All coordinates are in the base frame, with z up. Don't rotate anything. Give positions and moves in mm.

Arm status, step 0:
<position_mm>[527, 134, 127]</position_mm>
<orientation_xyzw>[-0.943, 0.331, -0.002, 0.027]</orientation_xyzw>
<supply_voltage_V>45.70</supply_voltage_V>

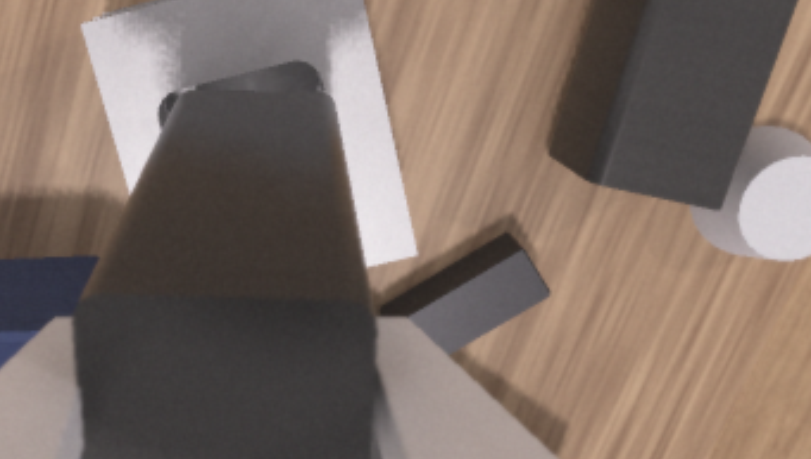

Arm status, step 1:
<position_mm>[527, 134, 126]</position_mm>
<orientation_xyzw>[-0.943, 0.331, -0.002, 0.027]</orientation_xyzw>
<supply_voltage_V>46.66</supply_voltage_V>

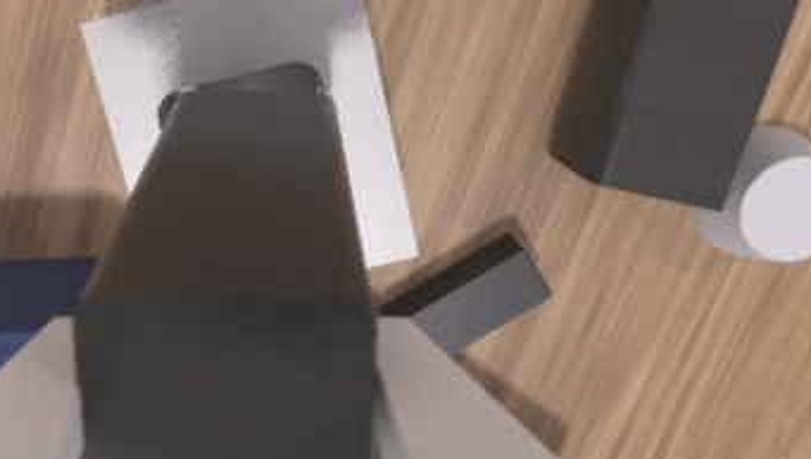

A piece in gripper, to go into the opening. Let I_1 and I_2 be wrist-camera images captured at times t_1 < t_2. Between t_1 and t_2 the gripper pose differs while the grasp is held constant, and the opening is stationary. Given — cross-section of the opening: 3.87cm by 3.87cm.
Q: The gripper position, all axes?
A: [527, 134, 126]
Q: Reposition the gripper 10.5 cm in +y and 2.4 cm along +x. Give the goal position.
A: [551, 239, 126]
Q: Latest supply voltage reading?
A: 46.66 V
